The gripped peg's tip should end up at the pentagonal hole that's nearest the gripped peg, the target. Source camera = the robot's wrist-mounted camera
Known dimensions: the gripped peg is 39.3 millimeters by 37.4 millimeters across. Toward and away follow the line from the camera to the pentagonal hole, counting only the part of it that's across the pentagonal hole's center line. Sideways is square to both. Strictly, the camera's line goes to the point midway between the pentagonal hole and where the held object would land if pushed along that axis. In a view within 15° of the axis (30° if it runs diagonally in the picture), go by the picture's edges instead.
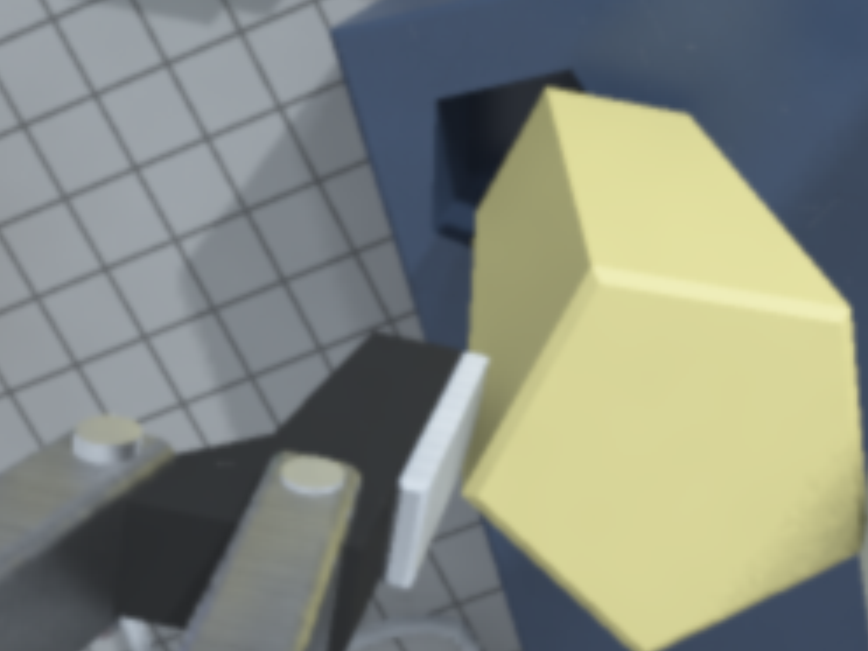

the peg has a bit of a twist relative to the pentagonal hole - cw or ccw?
cw
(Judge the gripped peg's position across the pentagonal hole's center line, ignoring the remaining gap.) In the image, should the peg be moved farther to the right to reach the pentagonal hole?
No
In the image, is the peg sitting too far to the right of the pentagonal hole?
Yes
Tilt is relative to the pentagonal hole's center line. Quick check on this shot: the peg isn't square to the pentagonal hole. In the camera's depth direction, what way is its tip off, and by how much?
Away from the camera, 8°
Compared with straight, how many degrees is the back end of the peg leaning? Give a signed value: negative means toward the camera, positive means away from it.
-8°
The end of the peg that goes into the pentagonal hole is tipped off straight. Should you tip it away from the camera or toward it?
toward
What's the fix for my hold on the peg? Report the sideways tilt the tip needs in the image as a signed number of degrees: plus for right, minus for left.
7°
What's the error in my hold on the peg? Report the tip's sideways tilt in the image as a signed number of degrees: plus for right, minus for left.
-7°
